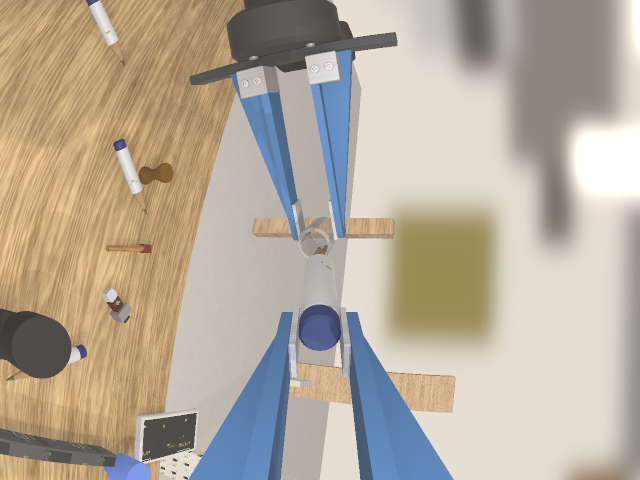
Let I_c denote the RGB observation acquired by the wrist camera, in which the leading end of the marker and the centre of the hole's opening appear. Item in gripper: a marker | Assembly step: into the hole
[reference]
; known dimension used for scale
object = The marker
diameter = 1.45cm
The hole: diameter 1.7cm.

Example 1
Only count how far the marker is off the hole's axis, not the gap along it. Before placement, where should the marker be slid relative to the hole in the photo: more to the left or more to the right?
It should be slid more to the left.
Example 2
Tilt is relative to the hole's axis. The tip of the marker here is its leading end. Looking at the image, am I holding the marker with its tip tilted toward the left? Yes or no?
Yes
